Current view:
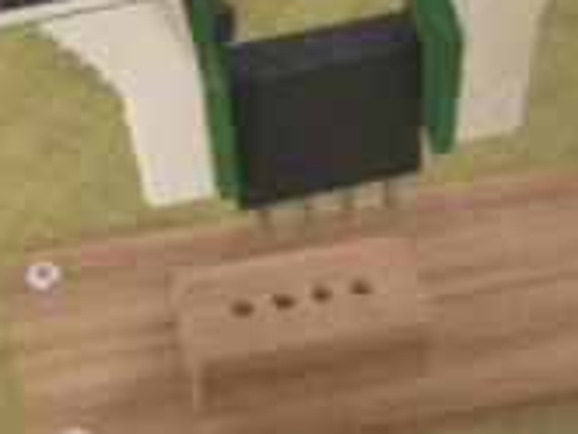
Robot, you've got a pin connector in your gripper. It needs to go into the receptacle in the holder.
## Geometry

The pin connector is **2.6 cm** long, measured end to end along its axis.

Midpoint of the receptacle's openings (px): (302, 296)
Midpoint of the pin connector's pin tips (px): (327, 222)
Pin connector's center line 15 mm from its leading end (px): (321, 124)
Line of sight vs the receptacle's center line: 42 degrees
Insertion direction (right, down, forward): [-0.01, 0.55, 0.83]
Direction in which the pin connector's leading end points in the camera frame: [0.06, 0.55, 0.83]
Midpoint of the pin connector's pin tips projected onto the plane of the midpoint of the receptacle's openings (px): (325, 291)

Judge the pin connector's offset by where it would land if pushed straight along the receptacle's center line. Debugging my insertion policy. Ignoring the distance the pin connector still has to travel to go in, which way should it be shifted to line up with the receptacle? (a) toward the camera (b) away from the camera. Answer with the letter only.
a

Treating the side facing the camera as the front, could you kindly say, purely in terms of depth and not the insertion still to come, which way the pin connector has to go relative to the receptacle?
Toward the front

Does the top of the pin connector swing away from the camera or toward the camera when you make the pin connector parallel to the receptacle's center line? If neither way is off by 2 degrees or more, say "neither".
neither

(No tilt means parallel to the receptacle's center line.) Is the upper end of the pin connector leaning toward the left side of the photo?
Yes

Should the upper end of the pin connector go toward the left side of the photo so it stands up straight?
No
